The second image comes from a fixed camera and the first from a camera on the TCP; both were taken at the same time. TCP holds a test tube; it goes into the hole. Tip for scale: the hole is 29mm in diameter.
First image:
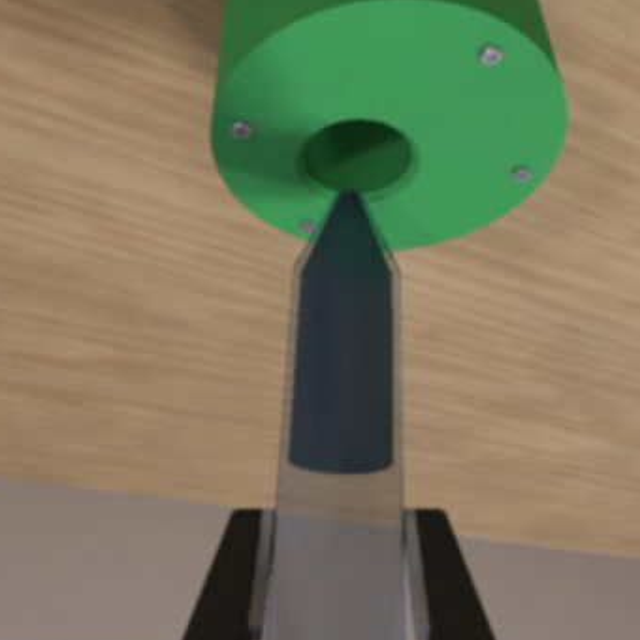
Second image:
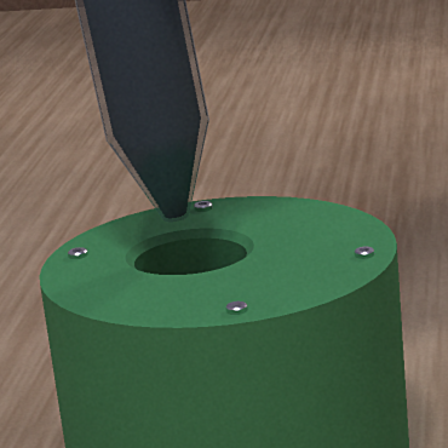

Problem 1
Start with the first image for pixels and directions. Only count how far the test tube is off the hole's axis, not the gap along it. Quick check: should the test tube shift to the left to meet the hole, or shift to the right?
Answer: It should shift to the right.
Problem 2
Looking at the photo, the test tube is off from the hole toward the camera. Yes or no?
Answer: No
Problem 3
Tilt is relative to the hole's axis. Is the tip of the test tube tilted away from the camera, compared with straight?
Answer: No
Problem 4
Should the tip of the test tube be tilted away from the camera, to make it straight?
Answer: Yes
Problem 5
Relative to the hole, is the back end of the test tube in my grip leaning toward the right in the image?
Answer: No
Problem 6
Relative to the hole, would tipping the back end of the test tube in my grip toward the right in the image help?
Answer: Yes
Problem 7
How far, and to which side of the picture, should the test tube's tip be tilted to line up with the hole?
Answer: 3.0° to the left
